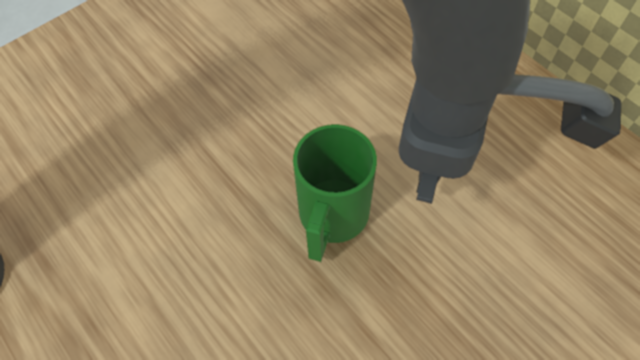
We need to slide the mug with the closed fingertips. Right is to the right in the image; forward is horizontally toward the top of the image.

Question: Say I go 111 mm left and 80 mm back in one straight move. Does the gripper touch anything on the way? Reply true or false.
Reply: true
